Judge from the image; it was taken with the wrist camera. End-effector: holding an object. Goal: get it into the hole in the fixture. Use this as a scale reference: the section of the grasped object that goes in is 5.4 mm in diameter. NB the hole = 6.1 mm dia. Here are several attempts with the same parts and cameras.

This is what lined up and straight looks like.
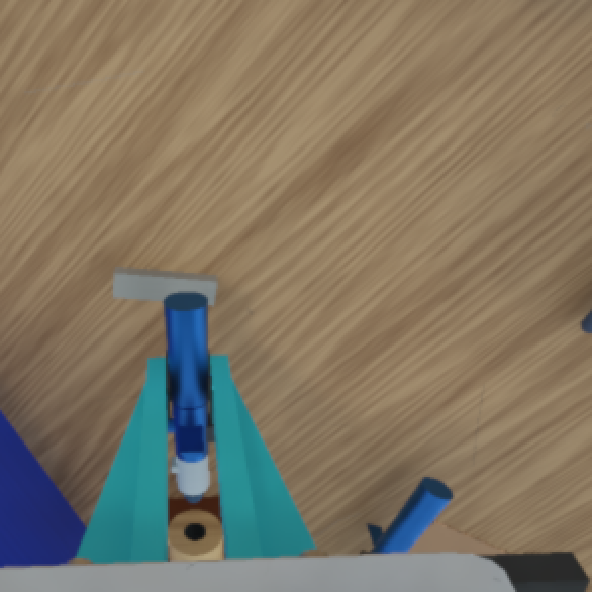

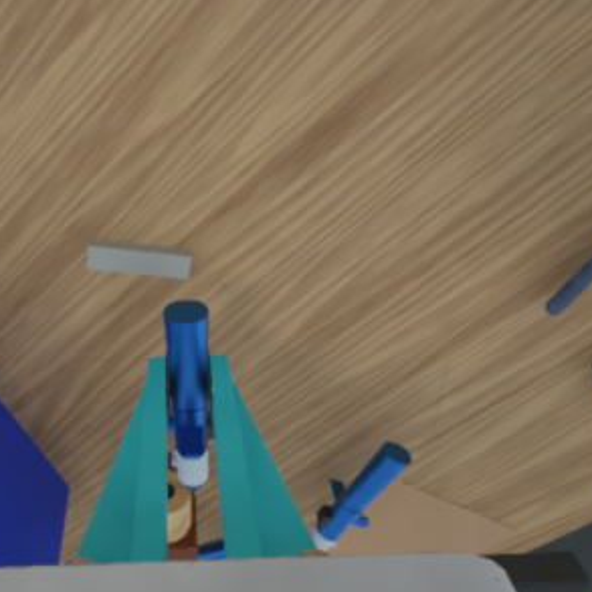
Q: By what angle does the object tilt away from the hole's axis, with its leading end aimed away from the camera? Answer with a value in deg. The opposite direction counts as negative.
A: 0
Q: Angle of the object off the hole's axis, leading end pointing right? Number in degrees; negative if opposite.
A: +2
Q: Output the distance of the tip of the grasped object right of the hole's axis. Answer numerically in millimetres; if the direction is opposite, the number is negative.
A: +8.2
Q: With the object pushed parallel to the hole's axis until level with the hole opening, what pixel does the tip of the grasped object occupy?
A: (193, 508)

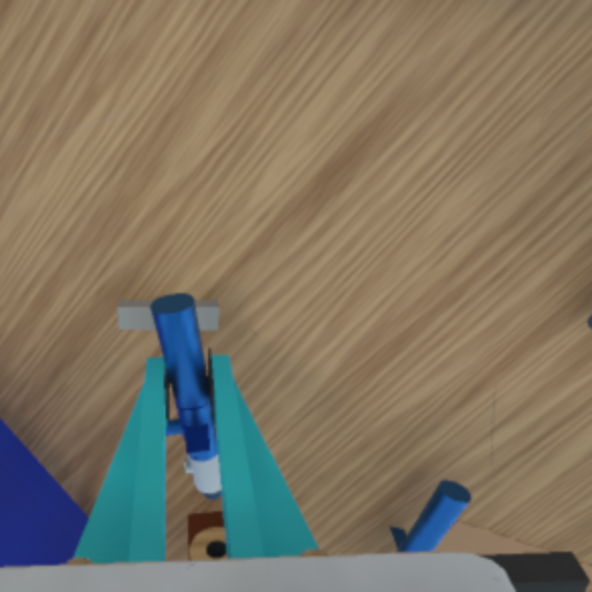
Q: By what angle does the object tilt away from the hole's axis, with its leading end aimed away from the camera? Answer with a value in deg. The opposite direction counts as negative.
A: 0
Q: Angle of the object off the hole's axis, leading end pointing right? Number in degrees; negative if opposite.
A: +3
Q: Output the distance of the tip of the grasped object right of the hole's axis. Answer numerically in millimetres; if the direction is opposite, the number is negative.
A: +1.3
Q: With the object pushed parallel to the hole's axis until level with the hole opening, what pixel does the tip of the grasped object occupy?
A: (221, 548)

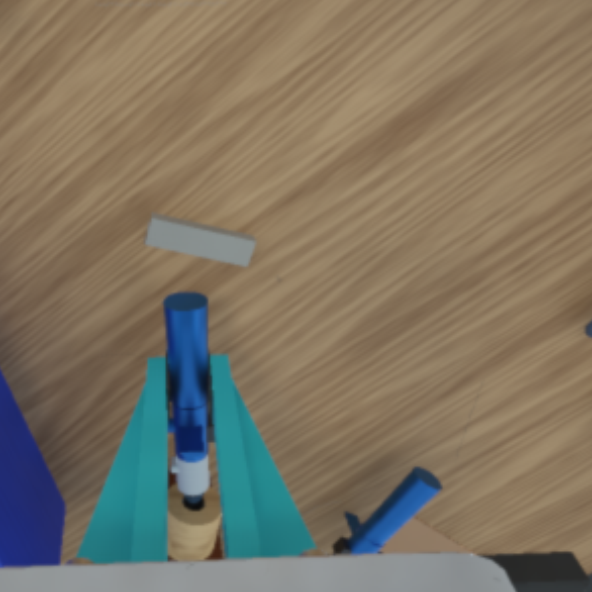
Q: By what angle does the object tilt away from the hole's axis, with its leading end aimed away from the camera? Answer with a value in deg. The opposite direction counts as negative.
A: +2
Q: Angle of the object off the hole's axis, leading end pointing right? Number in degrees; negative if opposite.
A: +9
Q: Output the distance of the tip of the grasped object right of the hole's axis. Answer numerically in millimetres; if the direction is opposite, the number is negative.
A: -0.3
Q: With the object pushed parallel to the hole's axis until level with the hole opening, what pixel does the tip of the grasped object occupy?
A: (193, 498)

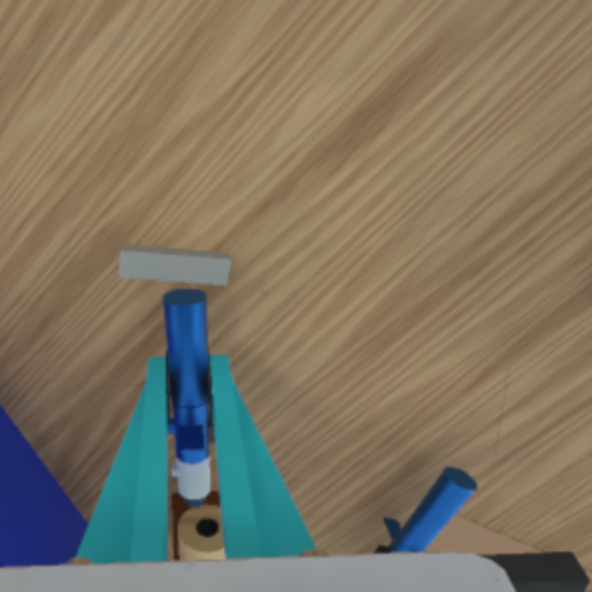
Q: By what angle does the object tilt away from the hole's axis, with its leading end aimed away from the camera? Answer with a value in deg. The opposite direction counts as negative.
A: -3
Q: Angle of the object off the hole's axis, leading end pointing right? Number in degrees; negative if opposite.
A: 0
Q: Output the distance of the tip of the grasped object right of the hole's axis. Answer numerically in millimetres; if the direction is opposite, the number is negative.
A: -3.0
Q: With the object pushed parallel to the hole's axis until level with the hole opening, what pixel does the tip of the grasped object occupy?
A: (195, 514)

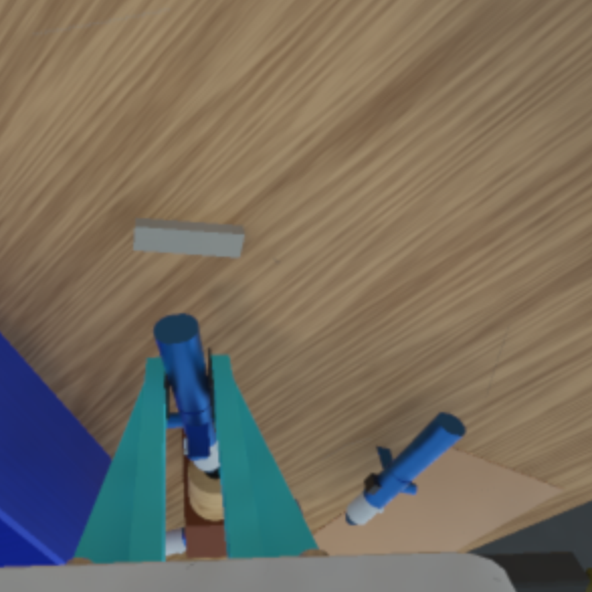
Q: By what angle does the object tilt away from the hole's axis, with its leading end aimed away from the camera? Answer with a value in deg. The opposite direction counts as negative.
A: +5
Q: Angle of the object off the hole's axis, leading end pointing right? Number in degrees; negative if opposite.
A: +7
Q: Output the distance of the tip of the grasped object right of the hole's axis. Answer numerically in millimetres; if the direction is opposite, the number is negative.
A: -1.4
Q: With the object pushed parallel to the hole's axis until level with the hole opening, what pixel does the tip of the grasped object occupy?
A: (210, 472)

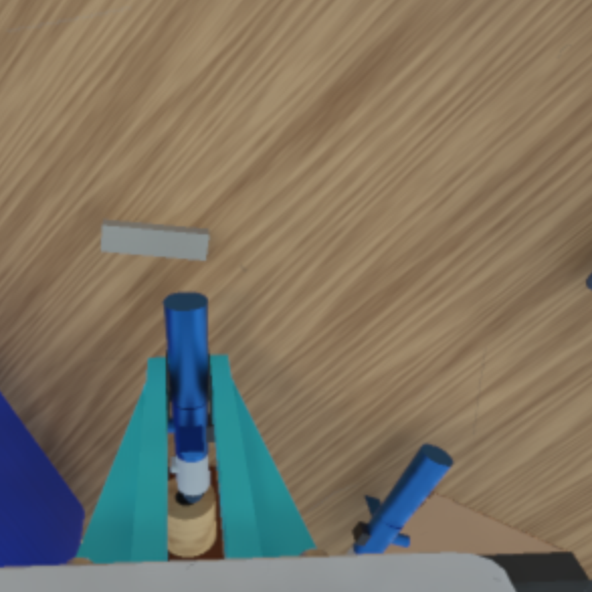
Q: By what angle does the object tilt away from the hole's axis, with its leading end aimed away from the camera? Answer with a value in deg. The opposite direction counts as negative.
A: 0
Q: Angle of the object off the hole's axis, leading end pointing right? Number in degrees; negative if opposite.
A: 0
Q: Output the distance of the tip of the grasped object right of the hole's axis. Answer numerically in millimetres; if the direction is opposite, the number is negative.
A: +1.9
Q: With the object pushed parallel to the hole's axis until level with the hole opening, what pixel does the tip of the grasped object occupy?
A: (193, 499)

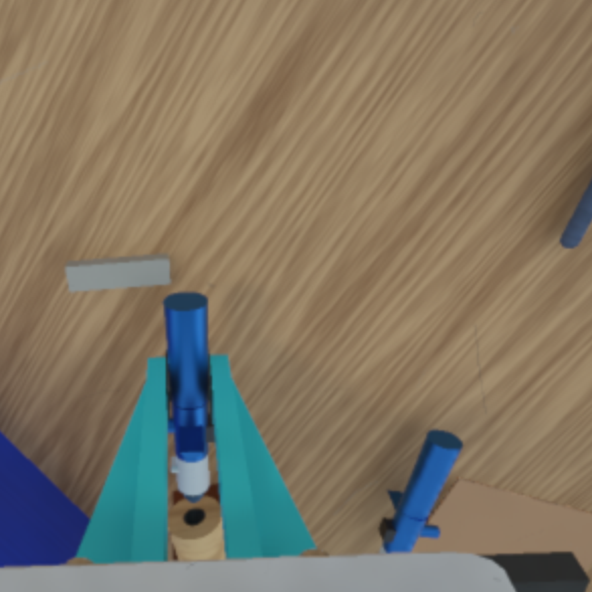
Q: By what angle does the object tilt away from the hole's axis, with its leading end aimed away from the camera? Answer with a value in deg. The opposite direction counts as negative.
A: +4
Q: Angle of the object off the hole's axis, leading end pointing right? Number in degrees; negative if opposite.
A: -10
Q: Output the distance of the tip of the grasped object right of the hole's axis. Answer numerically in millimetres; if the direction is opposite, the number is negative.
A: +1.4
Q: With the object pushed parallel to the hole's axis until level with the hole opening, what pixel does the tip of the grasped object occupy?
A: (199, 515)
